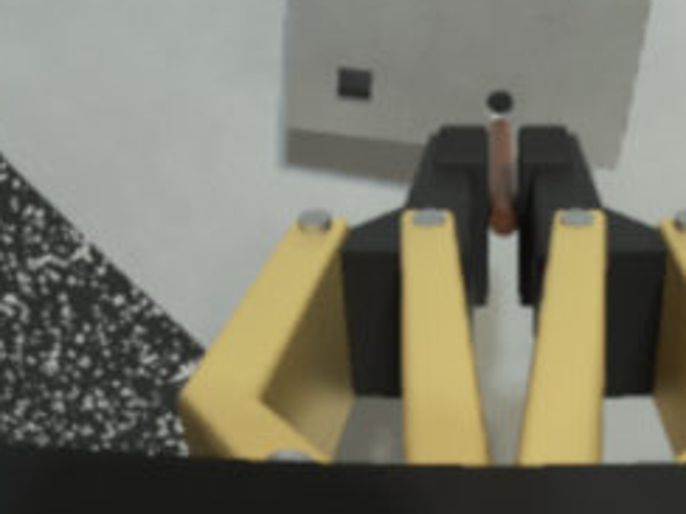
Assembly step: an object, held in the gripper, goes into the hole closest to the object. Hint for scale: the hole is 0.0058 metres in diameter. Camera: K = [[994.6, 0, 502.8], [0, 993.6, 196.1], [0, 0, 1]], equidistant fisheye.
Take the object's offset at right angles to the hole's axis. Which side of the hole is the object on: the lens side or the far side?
the far side
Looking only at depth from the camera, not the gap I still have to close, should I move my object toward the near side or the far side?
Toward the near side.
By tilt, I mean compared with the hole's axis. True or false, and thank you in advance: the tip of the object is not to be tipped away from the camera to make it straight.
True
